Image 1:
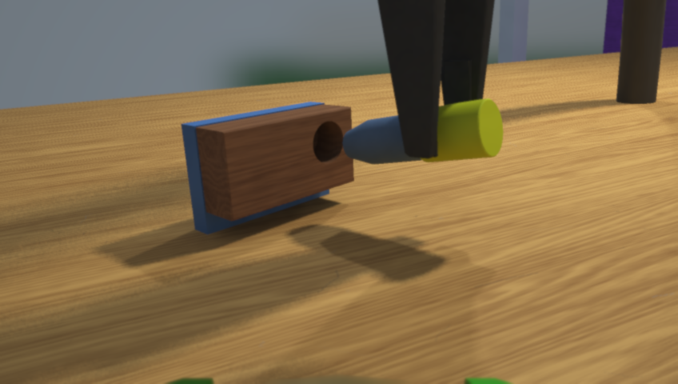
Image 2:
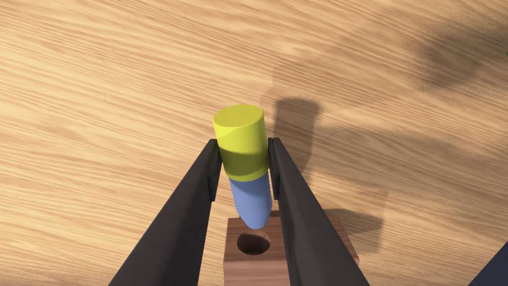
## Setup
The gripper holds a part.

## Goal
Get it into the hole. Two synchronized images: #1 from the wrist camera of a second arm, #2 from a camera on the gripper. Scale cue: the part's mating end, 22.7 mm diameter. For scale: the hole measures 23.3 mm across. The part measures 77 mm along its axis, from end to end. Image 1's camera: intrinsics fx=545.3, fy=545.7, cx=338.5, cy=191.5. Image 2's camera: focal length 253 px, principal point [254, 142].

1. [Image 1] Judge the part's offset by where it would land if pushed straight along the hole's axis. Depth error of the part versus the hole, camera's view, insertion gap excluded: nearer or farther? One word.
nearer
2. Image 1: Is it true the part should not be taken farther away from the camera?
No
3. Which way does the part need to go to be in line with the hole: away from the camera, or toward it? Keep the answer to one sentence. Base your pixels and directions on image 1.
It needs to go away from the camera.
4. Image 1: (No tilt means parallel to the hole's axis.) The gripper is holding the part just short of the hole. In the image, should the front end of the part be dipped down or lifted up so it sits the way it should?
up
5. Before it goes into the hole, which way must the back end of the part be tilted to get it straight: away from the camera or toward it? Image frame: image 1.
The back end must be tilted 4° toward the camera.
